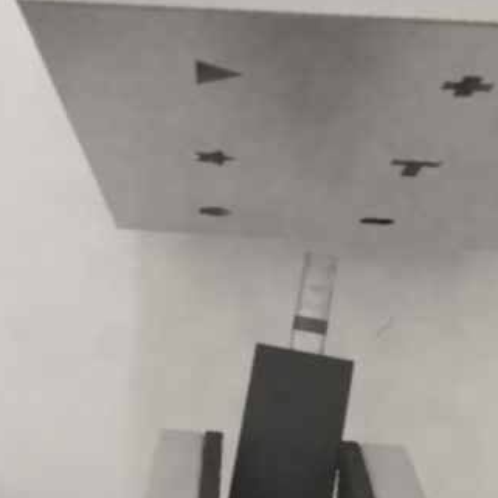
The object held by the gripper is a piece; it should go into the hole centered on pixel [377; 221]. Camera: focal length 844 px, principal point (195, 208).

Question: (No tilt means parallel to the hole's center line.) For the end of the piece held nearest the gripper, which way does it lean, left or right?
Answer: left
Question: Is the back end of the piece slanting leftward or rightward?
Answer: It slants leftward.
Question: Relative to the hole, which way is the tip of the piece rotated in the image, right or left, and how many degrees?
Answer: Right, 8 degrees
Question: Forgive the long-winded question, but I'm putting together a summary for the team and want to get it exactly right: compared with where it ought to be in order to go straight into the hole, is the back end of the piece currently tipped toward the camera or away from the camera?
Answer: Away
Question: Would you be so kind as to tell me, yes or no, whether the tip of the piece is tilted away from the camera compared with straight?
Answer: No
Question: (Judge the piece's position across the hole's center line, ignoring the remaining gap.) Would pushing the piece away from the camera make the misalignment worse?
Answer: No
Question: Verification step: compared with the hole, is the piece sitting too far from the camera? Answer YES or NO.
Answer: NO
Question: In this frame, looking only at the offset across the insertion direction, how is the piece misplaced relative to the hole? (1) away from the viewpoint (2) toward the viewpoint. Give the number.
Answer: 2
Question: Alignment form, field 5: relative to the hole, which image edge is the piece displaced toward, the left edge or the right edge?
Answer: Left edge
